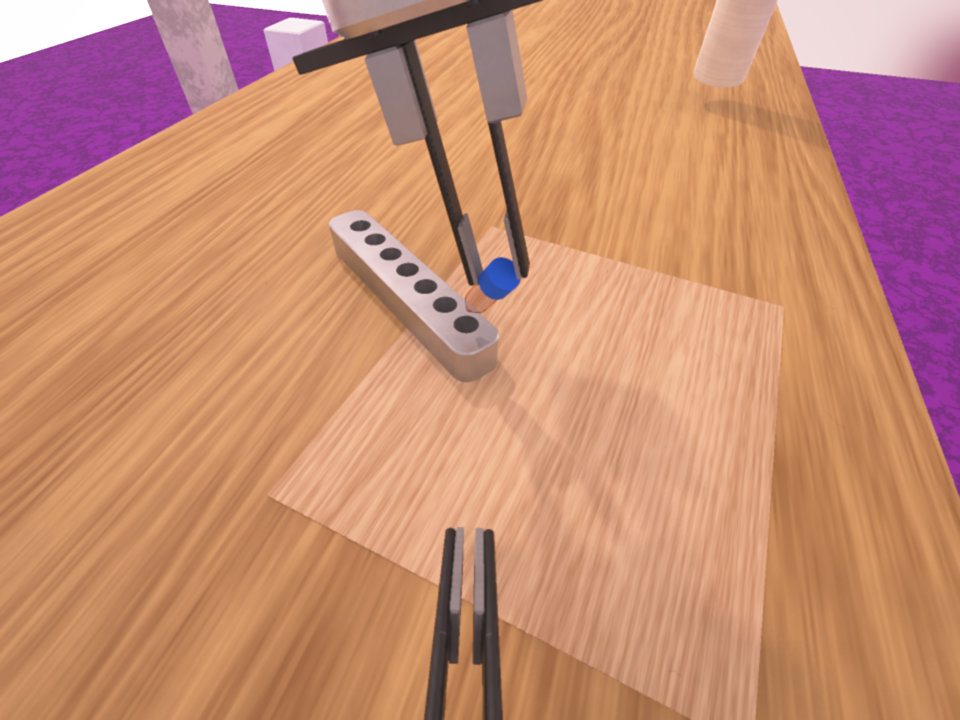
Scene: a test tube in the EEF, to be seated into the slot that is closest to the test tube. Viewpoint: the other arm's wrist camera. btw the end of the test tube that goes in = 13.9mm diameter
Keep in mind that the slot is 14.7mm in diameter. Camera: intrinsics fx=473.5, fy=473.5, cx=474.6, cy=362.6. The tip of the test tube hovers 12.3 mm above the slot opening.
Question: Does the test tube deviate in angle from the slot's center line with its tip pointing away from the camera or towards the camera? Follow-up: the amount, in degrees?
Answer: away, 26°

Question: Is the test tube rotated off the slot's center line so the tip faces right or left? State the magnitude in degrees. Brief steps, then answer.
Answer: Tip at (468,309)
30 mm back along its center line: (490,287)
If it were straight, that would be at (468,264)
The difference has a component of 21.6 px right
At about 2.01 px/mm, that's 21.6 / 2.01 = 10.7 mm
Its top leans asin(10.7 / 30) = 21° that way, so its tip points left
Answer: left, 21°

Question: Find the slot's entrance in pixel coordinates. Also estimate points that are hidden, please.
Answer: (466,324)

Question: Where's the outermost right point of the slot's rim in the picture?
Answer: (479,324)

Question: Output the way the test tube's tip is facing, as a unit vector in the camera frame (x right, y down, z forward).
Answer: [-0.37, 0.25, 0.89]

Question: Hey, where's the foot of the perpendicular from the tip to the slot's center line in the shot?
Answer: (466,308)

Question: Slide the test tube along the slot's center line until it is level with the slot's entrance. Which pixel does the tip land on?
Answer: (468,325)

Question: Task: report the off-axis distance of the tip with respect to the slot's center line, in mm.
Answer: 1.8 mm
